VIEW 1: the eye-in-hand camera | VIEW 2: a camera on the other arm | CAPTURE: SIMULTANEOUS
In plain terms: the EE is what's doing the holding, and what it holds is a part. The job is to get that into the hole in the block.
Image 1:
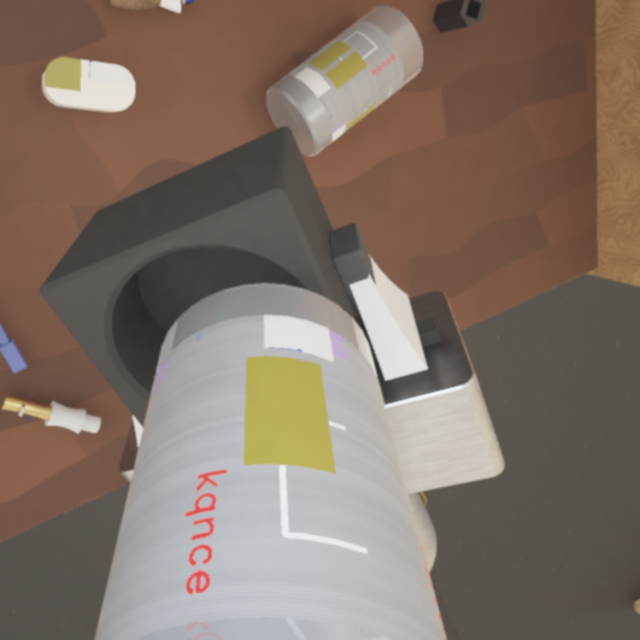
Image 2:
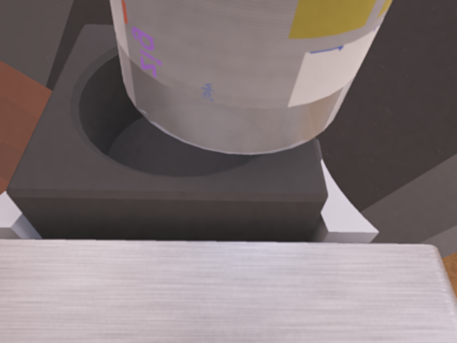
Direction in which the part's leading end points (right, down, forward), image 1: [0.04, -0.57, 0.82]
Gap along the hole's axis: 11 mm
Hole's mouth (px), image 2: (185, 90)
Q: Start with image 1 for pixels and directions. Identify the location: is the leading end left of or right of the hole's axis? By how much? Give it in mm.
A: 16 mm right
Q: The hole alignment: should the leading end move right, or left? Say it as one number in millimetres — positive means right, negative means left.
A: -16
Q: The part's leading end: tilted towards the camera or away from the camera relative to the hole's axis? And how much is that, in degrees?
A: 1° away
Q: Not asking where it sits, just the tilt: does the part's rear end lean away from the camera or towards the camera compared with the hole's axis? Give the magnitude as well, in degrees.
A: 1° towards
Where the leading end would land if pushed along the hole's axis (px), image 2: (232, 104)
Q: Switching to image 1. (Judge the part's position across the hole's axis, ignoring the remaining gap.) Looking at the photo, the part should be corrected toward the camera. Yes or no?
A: No
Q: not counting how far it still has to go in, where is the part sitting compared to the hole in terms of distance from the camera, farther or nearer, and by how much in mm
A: nearer, 3 mm
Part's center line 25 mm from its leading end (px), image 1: (265, 429)
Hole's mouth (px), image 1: (214, 345)
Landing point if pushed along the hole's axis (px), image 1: (266, 346)
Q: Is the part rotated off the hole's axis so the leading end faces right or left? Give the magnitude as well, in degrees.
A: 4° left
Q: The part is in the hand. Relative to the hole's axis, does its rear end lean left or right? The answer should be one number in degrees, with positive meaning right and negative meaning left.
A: +4
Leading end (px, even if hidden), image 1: (264, 369)
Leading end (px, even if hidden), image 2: (234, 75)
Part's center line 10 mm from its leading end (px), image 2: (238, 46)
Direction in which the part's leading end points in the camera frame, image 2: [-0.11, 0.59, 0.80]
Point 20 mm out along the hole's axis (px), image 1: (205, 386)
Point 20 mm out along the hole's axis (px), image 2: (181, 34)
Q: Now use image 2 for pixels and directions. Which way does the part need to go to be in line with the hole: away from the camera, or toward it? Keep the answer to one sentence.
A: It needs to go away from the camera.
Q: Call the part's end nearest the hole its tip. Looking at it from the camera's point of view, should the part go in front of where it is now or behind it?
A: behind
